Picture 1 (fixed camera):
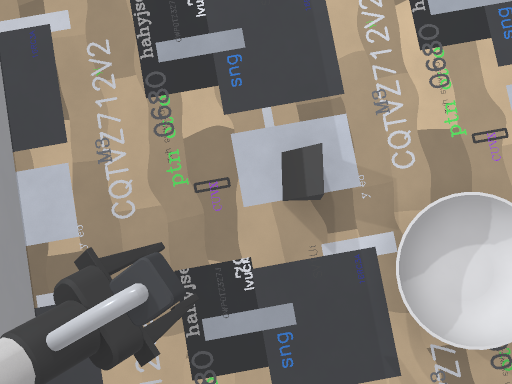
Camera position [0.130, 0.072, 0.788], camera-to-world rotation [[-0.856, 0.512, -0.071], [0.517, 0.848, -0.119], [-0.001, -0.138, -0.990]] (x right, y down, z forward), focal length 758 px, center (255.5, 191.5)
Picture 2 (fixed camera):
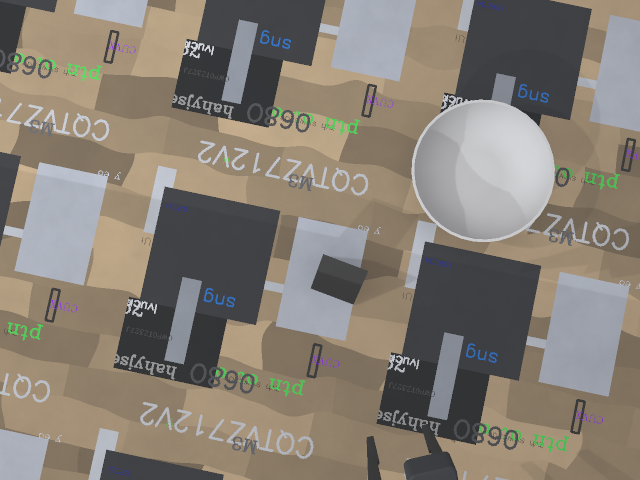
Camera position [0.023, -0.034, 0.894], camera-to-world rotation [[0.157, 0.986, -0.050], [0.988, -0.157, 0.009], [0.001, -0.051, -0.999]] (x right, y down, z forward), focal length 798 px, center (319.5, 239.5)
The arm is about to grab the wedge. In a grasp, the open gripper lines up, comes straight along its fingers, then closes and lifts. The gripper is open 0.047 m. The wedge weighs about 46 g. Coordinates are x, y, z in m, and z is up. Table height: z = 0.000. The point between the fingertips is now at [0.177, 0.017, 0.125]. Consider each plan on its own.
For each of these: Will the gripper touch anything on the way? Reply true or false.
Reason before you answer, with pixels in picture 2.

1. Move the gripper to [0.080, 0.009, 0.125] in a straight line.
Path of the gripper's tip: [397, 432] to [372, 332]
Height above the table: 0.125 m to 0.125 m
Nothing is in the way.
Answer: false

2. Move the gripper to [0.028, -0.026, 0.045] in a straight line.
Path of the gripper's tip: [397, 432] to [327, 283]
Height above the table: 0.125 m to 0.045 m
Nothing is in the way.
Answer: false

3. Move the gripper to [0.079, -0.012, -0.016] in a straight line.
Path of the gripper's tip: [397, 432] to [346, 326]
Height above the table: 0.125 m to -0.016 m
After 0.152 m, a finger hits the table at [331, 345].
Answer: true

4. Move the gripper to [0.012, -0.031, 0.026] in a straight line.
Path of the gripper's tip: [397, 432] to [320, 270]
Height above the table: 0.125 m to 0.026 m
After 0.182 m, a finger hits the wedge at [353, 278].
Answer: true

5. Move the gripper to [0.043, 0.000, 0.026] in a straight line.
Path of the gripper's tip: [397, 432] to [353, 294]
Height above the table: 0.125 m to 0.026 m
Nothing is in the way.
Answer: false
